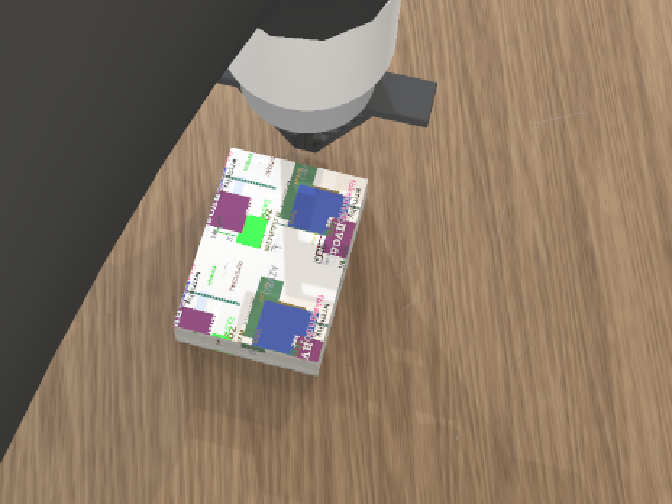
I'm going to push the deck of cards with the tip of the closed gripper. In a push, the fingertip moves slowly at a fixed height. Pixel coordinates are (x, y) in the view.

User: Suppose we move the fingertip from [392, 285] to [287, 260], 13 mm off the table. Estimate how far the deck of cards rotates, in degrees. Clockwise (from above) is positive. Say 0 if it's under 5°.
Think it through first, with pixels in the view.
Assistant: In the view, it goes mostly left.
The center of mass is at [273, 259].
The push's line passes through the center of mass.
Pushing left, through the center of mass, slides it with almost no turn.
Answer: 0
